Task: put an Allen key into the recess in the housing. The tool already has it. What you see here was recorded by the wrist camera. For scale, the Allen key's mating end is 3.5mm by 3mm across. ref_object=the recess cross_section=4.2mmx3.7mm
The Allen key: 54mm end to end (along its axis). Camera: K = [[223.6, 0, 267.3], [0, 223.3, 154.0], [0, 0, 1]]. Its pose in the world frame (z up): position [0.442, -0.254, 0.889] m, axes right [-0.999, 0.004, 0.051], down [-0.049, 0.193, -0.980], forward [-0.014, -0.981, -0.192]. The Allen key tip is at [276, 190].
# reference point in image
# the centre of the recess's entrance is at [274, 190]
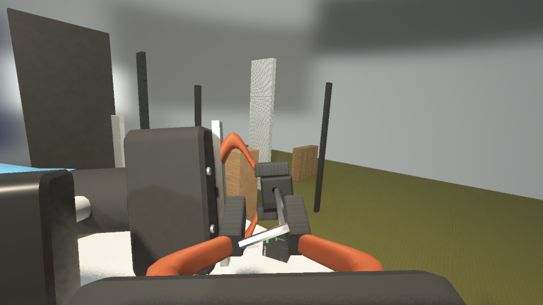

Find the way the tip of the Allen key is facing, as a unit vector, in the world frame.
[0.01, -1.00, -0.07]

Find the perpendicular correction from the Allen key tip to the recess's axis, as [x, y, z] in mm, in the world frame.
[0.9, 0.1, -0.4]

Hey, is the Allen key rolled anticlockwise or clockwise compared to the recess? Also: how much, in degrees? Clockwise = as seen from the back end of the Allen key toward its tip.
Hard to tell from this view: probably between 9 degrees anticlockwise and 52 degrees anticlockwise. A closer look or another angle would help.

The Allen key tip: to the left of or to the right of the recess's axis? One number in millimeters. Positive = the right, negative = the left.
0.9

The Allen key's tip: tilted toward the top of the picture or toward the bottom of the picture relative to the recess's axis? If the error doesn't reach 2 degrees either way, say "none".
up
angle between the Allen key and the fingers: 23 degrees
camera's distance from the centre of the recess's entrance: 14.2 cm
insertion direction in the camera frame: [-0.01, -0.03, 1.00]

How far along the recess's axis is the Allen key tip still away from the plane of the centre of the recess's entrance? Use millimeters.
Hard to tell from nearly end-on: about 0 to 9 mm. A look from the side would help.
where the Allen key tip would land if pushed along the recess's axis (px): [276, 189]
